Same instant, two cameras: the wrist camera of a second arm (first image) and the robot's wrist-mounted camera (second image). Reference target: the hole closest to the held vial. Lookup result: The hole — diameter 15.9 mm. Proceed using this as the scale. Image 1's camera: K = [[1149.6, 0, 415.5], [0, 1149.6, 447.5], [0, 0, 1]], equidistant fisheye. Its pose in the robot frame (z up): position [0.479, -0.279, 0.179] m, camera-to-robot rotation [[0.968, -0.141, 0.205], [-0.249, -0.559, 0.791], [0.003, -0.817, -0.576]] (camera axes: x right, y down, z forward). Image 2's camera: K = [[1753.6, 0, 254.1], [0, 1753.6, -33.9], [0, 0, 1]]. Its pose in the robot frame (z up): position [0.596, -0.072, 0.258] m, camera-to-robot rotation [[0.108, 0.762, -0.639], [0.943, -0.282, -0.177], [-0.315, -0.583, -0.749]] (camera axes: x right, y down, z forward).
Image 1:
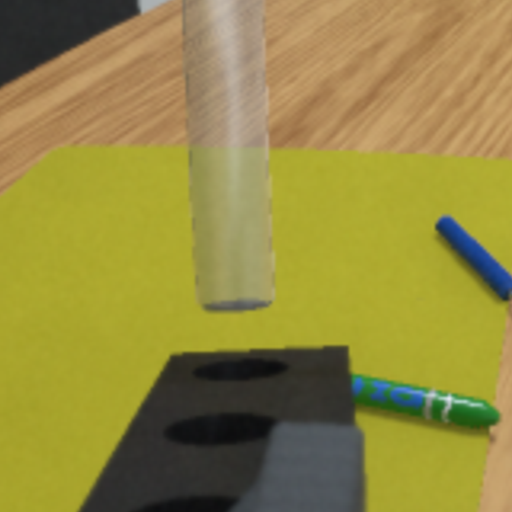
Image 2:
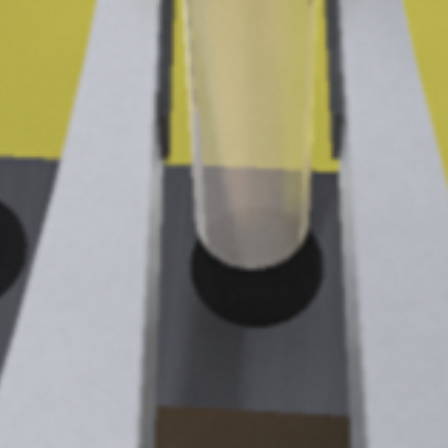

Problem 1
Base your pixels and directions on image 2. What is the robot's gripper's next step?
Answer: It's lined up and straight, so slide it straight in.
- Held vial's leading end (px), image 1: (235, 305)
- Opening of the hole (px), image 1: (240, 369)
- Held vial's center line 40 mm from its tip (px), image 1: (224, 54)
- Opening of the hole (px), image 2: (257, 266)
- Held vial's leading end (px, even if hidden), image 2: (252, 221)
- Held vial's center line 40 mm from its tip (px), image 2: (250, 17)
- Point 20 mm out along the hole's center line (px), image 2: (256, 180)
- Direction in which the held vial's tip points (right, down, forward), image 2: [0.00, 0.60, 0.80]
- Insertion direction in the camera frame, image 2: [0.00, 0.60, 0.80]
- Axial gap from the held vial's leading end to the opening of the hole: 10.6 mm
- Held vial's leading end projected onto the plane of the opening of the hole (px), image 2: (252, 264)
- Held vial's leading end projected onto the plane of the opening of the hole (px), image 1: (239, 370)
